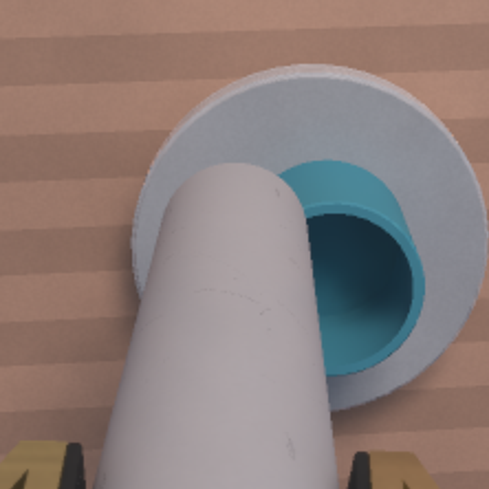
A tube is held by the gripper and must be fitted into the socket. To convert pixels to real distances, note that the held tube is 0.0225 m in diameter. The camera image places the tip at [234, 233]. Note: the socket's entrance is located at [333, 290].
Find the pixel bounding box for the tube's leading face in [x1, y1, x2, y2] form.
[161, 163, 306, 301]

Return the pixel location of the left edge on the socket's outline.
[252, 297]

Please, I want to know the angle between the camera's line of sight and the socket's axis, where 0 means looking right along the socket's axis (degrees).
23 degrees

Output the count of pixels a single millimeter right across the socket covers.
6.0

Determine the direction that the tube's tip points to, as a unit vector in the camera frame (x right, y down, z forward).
[-0.08, -0.16, 0.98]

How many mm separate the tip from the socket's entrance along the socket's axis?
10.8 mm

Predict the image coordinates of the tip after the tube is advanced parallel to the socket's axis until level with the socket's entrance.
[235, 210]

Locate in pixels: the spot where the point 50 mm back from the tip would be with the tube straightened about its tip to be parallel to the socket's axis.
[224, 388]

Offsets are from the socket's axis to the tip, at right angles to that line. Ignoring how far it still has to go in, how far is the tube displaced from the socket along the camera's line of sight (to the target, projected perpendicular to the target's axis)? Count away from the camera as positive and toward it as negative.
-15.2 mm

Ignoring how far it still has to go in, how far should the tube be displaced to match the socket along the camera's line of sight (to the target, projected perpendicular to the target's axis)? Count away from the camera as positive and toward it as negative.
+15.2 mm

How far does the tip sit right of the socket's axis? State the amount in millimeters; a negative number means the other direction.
-15.3

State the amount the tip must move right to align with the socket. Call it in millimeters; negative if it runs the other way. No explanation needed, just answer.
+15.3

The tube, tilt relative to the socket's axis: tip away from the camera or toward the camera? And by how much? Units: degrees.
0 degrees
